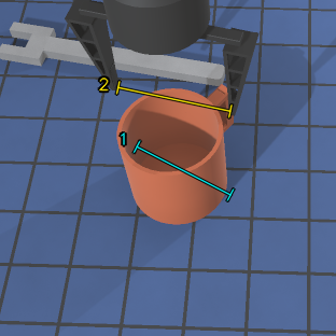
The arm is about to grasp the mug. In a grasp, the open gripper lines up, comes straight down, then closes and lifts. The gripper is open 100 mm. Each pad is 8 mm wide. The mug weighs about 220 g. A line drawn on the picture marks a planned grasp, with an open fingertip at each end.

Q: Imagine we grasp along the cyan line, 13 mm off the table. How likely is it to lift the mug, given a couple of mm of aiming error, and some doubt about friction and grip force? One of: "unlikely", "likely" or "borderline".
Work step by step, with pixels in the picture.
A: Open fingertips: [136, 146] and [230, 194]
Way in: clear.
The fingers overlap it by 70 mm from their tips.
Width at the pads: 84 mm
Once gripped, the pads press on it about 10° from head-on.
Weight: about 220 g
Center of mass: [180, 157], 1 mm horizontally from the middle of where it's gripped
The pads can hold that.
Answer: likely
